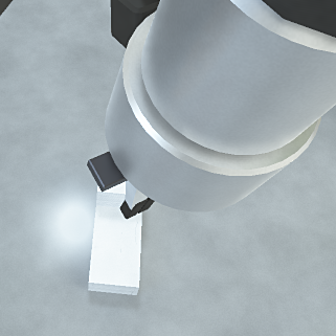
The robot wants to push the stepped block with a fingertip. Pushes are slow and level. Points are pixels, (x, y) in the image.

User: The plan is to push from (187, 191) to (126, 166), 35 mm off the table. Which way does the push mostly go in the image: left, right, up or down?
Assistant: left

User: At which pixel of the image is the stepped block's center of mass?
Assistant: (117, 222)

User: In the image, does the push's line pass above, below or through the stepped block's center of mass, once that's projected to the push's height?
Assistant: Above it

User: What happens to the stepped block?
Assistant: It slides, and turns counterclockwise by about 25° (seen from above).
